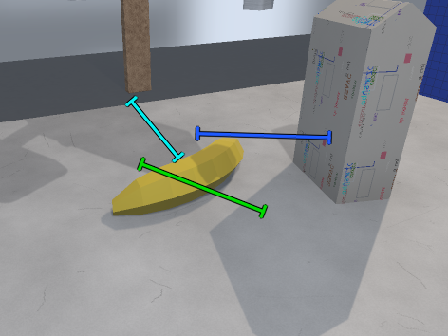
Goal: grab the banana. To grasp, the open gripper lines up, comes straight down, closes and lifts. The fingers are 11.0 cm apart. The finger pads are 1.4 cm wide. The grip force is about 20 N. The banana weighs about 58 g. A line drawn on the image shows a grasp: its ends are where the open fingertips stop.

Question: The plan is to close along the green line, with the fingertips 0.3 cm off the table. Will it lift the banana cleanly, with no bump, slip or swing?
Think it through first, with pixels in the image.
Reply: Open fingertips: [141, 163] and [263, 211]
Way in: clear.
The fingers overlap it by 2.3 cm from their tips.
Width at the pads: 3.0 cm
Once gripped, the pads press on it head-on.
Weight: about 58 g
Center of mass: [197, 171], 0.6 cm horizontally from the middle of where it's gripped
The pads can hold that.
Answer: Yes
